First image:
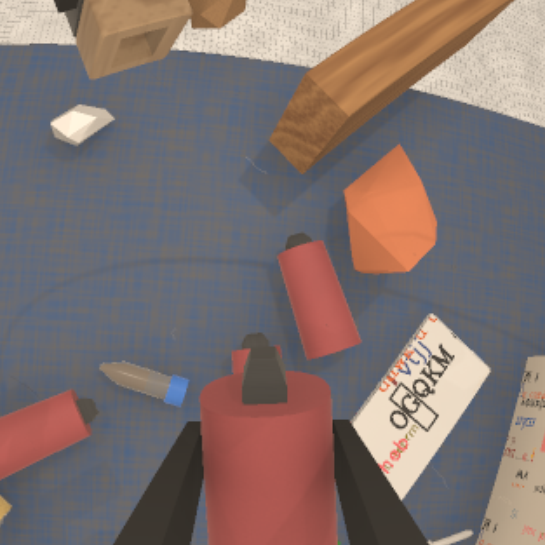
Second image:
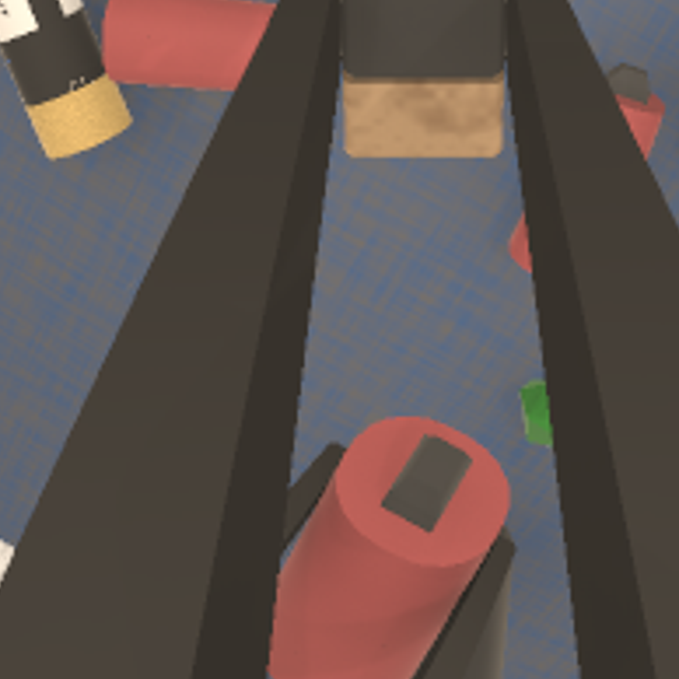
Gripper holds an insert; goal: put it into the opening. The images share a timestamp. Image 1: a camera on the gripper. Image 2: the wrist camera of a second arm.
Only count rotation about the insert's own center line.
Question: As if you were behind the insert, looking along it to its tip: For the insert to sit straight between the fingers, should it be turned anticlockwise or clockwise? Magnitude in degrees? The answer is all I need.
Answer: 0°

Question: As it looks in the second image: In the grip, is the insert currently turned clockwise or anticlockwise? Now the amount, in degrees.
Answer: 0°
